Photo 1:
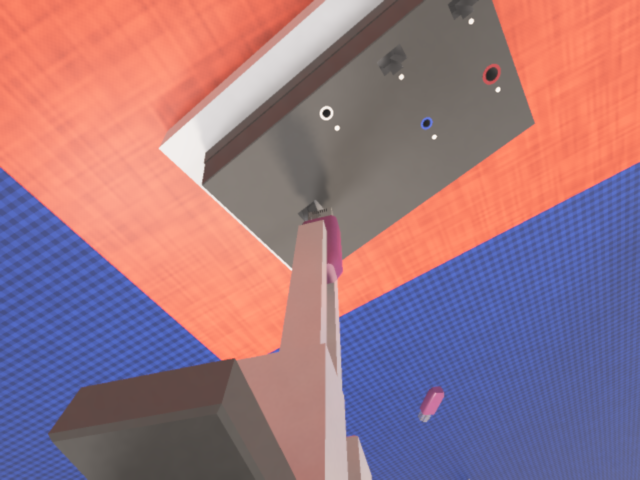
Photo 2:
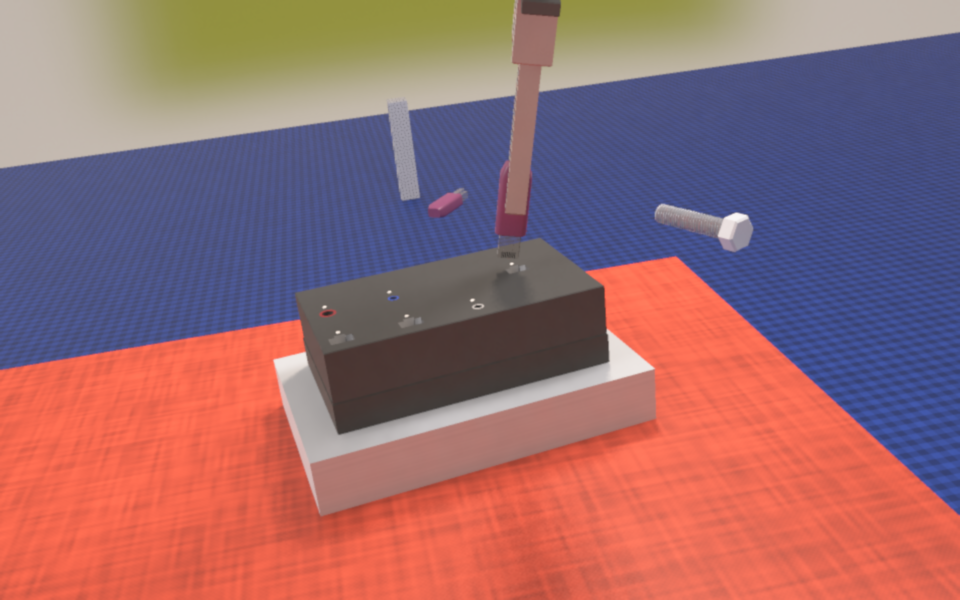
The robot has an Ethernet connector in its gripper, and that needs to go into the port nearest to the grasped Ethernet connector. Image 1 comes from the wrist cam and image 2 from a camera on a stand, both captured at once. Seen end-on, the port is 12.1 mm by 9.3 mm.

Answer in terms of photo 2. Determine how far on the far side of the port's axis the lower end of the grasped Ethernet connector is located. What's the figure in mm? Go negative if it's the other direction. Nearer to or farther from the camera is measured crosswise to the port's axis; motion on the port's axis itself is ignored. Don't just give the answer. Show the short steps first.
Photo 2: tip at (507, 255), port at (517, 269)
Photo 1: tip at (321, 215), port at (310, 211)
Let g be the gap along the axis, d the offset away from photo 2's camera, and s the offset to the right in photo 2
s ≈ -4.5 mm
In photo 2 it looks 8.0 mm out along the axis: 0.93 g + 0.38 d = 8.0
In photo 1 it looks 3.9 mm out along the axis: 0.5 g + 0.87 d = 3.9
Solving: g = 8.8 mm, d = -0.6 mm
Answer: -0.6

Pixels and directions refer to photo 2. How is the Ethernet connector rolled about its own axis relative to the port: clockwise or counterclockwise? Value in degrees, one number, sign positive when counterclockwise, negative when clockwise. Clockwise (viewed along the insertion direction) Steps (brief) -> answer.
Across its tip, its midline runs from (497, 254) to (518, 256)
Matched to the port, that would run from (498, 256) to (517, 254)
So it's rolled about 22° clockwise
Answer: -22

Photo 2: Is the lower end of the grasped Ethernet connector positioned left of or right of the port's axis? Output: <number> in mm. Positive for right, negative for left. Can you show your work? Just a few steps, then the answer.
Tip at (507, 255), port at (517, 269)
Gap along the axis ≈ 8.9 mm
Pushed straight in, it lands at (509, 270)
Its miss has a component of 8.1 px left
Scale that way ≈ 1.81 px/mm
Offset = 8.1 / 1.81 = 4.5 mm
Answer: -4.5

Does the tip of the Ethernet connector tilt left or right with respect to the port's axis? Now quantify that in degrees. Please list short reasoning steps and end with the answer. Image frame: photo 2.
Tip at (507, 255)
20 mm back along its center line: (511, 223)
If it were straight, that would be at (504, 221)
The difference has a component of 6.4 px right
At about 1.85 px/mm, that's 6.4 / 1.85 = 3.5 mm
Its rear end leans asin(3.5 / 20) = 10° that way, so its tip points left
Answer: Left, 10°

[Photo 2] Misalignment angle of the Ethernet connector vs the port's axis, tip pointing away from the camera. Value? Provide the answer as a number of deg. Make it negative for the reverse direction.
+9

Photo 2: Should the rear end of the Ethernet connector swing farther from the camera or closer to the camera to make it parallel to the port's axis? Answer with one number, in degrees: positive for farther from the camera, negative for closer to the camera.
+9

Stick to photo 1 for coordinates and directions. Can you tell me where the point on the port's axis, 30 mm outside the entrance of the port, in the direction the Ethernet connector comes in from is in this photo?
(321, 242)

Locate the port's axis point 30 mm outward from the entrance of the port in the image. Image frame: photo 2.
(512, 218)

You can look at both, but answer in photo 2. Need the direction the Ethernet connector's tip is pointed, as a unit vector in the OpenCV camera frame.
[-0.07, 0.84, 0.54]

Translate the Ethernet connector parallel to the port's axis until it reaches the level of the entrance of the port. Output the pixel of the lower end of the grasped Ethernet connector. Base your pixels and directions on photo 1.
(318, 207)
